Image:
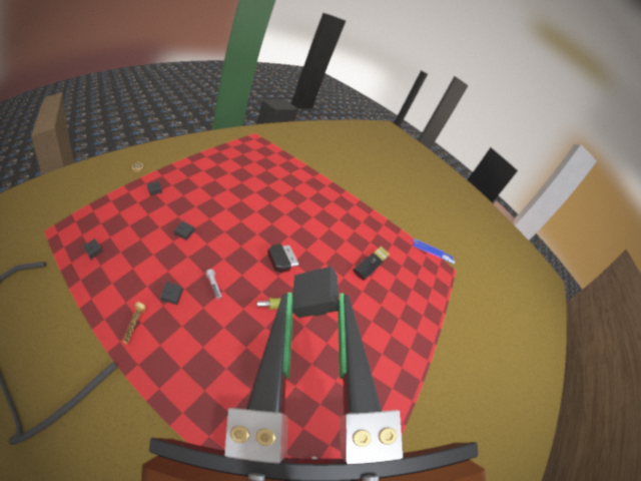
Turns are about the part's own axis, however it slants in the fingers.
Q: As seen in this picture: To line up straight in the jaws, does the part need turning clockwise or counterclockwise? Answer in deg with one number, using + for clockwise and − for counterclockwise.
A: 25
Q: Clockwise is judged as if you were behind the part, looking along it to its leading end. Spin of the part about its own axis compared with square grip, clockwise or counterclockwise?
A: counterclockwise
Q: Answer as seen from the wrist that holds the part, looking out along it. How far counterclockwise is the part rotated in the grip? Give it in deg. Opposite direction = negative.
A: 25
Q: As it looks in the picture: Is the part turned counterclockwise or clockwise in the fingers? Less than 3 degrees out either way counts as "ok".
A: counterclockwise
